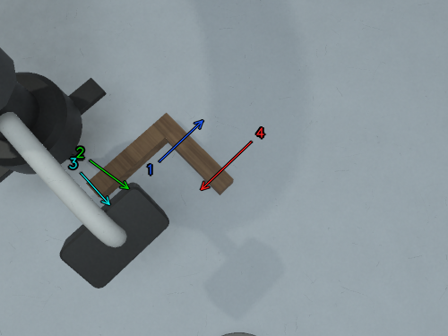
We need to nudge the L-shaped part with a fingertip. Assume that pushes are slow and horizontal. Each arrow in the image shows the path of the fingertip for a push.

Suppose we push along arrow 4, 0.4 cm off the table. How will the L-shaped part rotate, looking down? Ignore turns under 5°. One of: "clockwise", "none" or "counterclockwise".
clockwise
